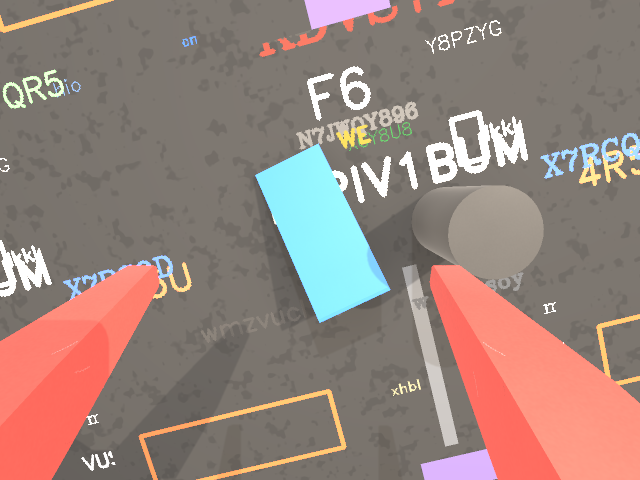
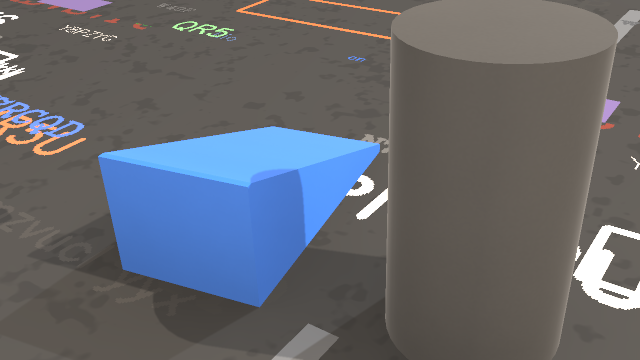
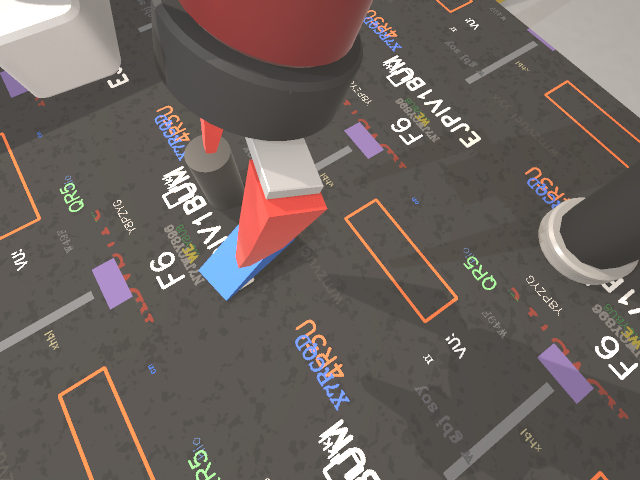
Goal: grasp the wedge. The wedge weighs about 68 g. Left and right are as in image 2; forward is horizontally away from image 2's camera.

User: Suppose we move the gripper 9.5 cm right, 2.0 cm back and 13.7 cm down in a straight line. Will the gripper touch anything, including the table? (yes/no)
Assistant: yes
